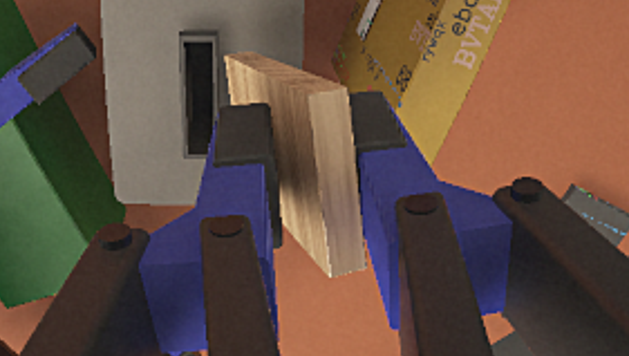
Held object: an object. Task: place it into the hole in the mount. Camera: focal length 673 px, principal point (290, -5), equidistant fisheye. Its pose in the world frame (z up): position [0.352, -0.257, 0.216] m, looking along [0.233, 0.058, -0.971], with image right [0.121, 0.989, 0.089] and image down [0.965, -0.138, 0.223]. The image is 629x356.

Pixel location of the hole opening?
(199, 99)
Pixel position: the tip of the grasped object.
(245, 113)
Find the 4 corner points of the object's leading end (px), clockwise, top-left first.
(224, 55), (250, 51), (266, 169), (241, 174)
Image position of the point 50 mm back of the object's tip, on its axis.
(305, 160)
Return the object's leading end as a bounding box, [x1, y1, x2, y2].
[224, 51, 266, 174]
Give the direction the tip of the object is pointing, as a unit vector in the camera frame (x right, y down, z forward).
[-0.28, 0.00, 0.96]
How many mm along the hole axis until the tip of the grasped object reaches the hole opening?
5.3 mm
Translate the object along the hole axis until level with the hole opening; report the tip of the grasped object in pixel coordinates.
(245, 105)
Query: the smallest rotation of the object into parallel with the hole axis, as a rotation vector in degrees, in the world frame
[13, 11, 0]
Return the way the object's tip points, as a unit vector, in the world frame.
[0.19, -0.22, -0.96]
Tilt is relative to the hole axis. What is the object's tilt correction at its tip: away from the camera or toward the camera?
The tip needs 13° toward the camera.
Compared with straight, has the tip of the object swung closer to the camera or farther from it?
farther
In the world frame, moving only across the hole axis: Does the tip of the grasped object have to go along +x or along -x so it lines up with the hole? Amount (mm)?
-x, 3.4 mm
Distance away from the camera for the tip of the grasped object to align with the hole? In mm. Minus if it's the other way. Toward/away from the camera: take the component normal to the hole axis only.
-1.4
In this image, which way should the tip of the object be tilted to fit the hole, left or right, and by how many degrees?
Right, 11 degrees
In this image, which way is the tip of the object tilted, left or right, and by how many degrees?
Left, 11 degrees
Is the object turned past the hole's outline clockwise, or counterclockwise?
counterclockwise
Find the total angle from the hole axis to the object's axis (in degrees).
17 deg
